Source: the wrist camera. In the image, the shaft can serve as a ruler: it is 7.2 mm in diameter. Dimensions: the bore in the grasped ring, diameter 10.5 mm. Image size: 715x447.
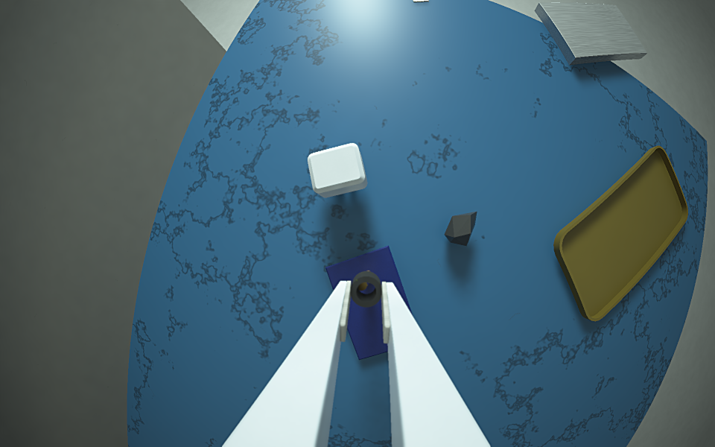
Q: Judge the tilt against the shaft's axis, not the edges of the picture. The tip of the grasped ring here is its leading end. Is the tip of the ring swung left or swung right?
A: It's swung left.
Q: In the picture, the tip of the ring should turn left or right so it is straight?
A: right
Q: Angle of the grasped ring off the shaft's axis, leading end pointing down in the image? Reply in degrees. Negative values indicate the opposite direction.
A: -3
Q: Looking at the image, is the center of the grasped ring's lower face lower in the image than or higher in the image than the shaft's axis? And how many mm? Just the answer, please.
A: 0.0 mm
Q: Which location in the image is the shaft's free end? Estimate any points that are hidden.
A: (361, 284)
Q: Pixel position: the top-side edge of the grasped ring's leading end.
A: (366, 271)
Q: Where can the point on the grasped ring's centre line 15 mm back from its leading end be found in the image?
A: (366, 290)
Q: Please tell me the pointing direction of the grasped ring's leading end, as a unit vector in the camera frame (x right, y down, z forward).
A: [0.04, 0.01, 1.00]
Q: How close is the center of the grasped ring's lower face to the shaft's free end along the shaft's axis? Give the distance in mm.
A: Hard to tell from nearly end-on: roughly 0 to 4 mm. A side view would help.
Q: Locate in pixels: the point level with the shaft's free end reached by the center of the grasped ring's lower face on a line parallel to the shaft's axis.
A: (366, 284)
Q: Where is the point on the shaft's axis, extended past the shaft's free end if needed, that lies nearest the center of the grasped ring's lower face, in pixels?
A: (360, 285)
